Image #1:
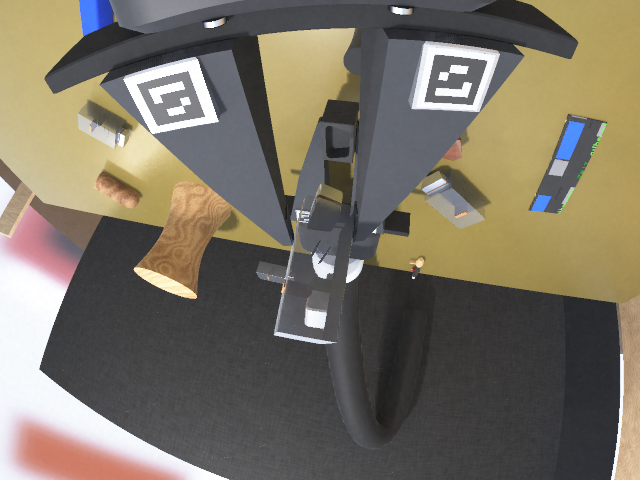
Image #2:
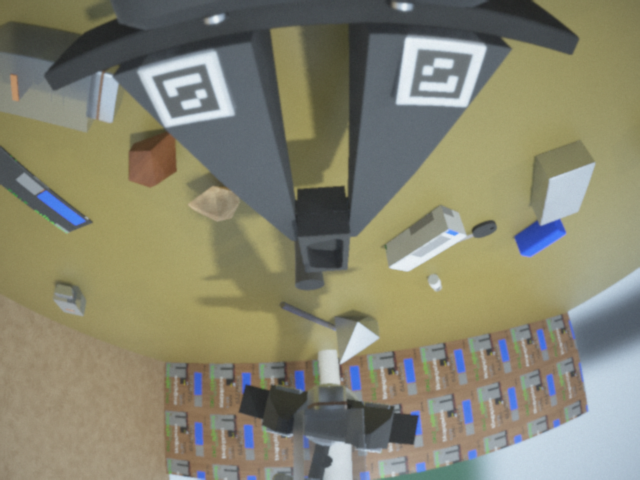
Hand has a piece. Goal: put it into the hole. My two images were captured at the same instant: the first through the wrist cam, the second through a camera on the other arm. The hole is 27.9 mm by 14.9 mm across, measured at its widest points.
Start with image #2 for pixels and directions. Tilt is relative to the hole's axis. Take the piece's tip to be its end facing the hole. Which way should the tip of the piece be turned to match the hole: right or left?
Left

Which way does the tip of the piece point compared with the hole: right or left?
Right

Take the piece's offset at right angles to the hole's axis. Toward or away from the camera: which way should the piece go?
Toward the camera

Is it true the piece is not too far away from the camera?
No

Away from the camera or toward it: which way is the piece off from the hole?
away

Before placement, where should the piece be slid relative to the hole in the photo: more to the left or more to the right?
It should be slid more to the right.

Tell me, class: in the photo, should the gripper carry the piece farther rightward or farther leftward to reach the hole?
It should carry it farther rightward.

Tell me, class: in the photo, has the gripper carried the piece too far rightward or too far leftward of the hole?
It has carried it too far leftward.

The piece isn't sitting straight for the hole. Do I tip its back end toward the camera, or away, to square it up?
Away

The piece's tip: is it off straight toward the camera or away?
Away, by 6°.
